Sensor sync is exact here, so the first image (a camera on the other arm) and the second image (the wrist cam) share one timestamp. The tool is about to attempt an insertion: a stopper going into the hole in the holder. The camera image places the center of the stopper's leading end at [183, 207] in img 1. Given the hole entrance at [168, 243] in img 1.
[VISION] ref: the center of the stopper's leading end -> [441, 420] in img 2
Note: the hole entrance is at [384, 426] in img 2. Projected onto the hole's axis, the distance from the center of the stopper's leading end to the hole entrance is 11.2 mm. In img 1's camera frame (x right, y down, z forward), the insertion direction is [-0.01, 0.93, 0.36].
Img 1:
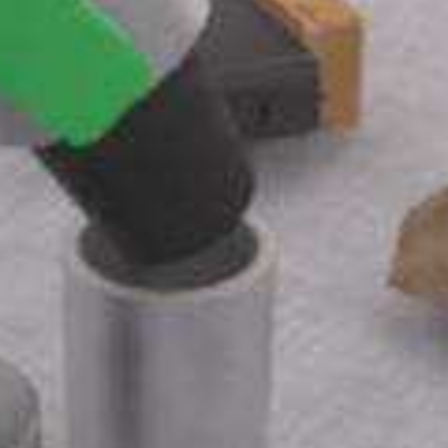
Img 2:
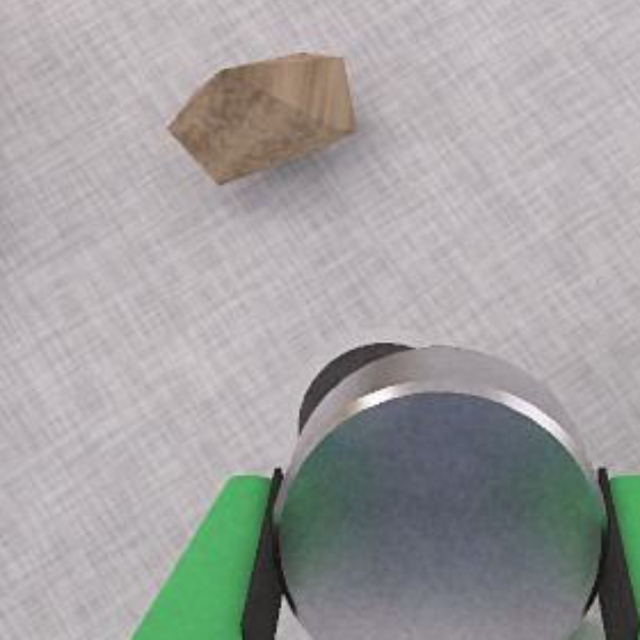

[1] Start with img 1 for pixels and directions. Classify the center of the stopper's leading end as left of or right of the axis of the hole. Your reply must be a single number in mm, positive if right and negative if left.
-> 2
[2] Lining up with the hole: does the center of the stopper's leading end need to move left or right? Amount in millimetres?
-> left, 2 mm
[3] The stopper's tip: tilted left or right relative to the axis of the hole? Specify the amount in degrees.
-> right, 27°
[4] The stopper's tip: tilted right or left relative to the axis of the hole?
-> right
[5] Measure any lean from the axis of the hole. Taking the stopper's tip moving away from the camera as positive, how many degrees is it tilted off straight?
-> 11°
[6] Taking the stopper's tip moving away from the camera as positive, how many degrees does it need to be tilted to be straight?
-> -11°
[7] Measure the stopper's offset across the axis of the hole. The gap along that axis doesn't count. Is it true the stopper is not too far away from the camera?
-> Yes
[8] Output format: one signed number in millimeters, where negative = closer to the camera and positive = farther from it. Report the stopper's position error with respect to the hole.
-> -9
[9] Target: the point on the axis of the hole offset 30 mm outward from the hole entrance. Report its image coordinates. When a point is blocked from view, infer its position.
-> [169, 59]
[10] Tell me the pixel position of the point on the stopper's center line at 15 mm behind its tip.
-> [134, 130]
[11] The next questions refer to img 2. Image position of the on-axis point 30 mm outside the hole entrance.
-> [373, 384]
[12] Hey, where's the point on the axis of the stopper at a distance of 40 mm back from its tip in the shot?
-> [440, 525]
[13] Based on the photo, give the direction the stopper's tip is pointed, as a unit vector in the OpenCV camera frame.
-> [0.00, -0.26, 0.96]
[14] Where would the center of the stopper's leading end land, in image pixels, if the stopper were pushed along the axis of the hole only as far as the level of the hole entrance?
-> [441, 434]
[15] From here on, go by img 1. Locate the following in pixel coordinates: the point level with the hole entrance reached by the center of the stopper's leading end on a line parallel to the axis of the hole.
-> [182, 274]
